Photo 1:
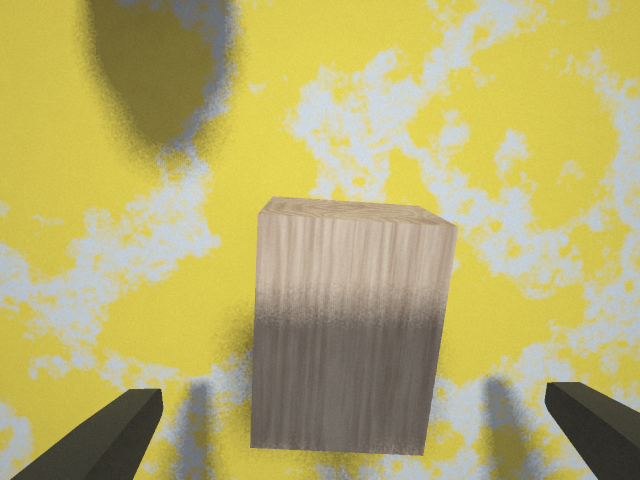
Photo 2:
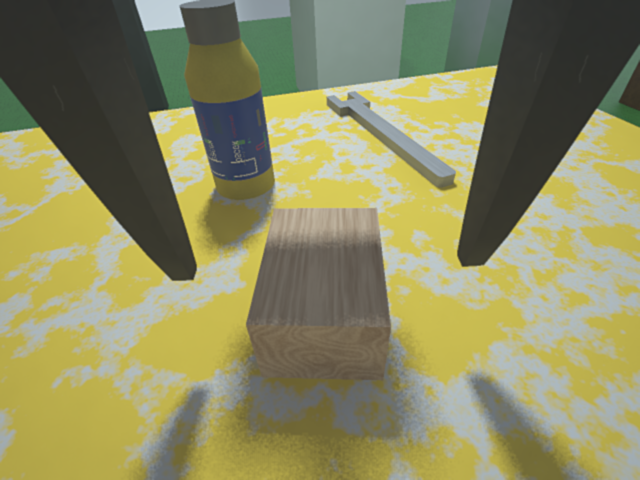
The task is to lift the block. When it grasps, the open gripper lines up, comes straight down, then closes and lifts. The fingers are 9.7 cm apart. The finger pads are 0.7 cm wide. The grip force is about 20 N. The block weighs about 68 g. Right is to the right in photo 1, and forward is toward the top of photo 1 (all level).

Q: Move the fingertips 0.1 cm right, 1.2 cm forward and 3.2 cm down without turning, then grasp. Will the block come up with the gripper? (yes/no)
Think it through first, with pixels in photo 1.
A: Open fingertips: [199, 302] and [495, 298]
Their height above the table: 0.8 cm
Way in: clear.
The fingers overlap it by 2.7 cm from their tips.
Width at the pads: 4.9 cm
Once gripped, the pads press on it head-on.
Weight: about 68 g
Center of mass: [342, 315], 0.1 cm horizontally from the middle of where it's gripped
The pads can hold that.
Answer: yes
